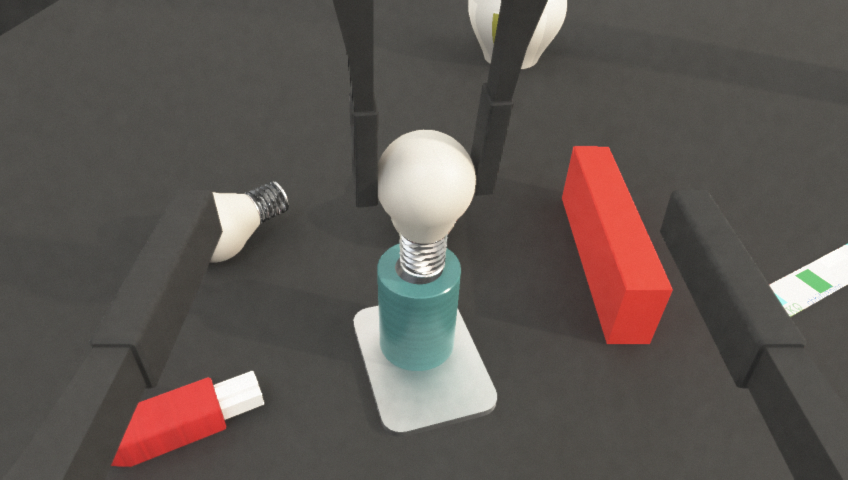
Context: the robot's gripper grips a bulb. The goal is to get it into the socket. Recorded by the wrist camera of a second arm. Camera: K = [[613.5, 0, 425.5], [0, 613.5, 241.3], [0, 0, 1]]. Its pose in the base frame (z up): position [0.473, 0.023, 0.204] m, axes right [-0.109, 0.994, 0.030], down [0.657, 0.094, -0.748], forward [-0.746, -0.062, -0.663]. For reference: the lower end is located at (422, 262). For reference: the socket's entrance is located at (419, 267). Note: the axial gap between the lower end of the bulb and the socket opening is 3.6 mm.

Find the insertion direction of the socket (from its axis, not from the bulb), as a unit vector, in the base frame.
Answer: [0.00, 0.00, -1.00]

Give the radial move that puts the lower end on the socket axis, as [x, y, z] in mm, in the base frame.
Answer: [-1.3, -1.3, 0.0]

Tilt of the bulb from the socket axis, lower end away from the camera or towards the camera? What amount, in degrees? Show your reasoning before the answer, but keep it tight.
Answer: Lower end at (422, 262)
50 mm back along its center line: (426, 146)
If it were straight, that would be at (426, 146)
The difference has a component of 0.0 px towards the camera
At about 1.75 px/mm, that's 0.0 / 1.75 = 0.0 mm
Its top leans asin(0.0 / 50) = 0° that way
Final answer: 0°

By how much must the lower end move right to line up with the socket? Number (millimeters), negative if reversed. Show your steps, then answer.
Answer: Lower end at (422, 262), socket at (419, 267)
Gap along the axis ≈ 3.6 mm
Pushed straight in, it lands at (422, 269)
Its miss has a component of 3.1 px right
Scale that way ≈ 2.7 px/mm
Offset = 3.1 / 2.7 = 1.1 mm
Final answer: -1.1

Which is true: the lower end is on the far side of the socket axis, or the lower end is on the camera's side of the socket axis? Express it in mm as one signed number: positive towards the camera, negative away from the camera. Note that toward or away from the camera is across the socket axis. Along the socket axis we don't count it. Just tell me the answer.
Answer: 1.4

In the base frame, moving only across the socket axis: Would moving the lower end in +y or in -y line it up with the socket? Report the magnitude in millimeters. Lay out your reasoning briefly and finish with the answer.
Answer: Move right ≈ -1.1 mm, along [-0.09, 1.00, 0.00]
Move away from the camera ≈ 1.4 mm, along [-1.00, -0.09, 0.00]
y: -1.1 × 1.0 + 1.4 × -0.09 = -1.2 mm
Final answer: -y, 1.2 mm
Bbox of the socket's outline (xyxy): [395, 251, 443, 284]
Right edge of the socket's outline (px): (443, 268)
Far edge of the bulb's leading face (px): (422, 248)
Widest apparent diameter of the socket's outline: 48 px
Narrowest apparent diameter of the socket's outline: 33 px
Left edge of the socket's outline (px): (395, 266)
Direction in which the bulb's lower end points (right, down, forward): [-0.03, 0.75, 0.66]
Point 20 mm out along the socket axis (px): (420, 225)
